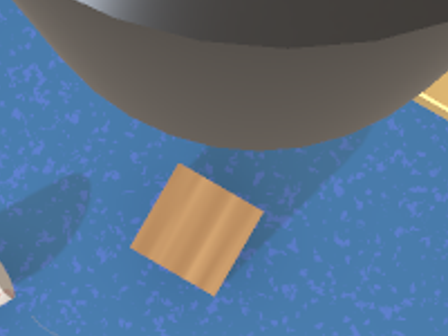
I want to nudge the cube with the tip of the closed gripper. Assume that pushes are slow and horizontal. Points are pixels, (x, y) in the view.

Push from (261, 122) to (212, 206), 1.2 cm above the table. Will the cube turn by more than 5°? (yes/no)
no
